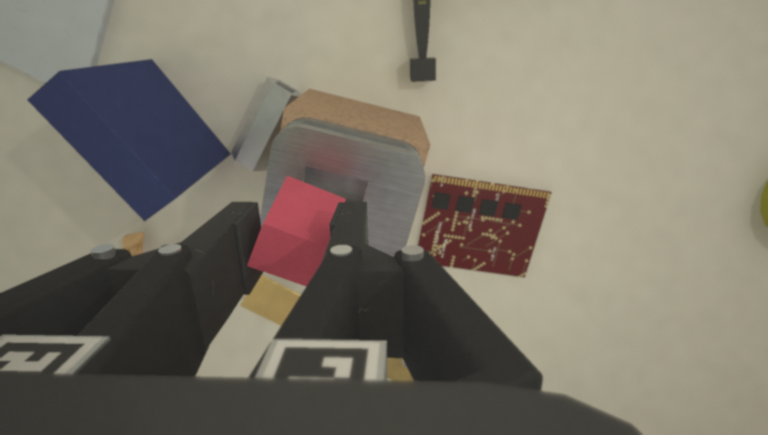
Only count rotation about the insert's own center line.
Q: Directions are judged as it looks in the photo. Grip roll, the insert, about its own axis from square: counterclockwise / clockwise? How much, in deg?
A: 25° clockwise
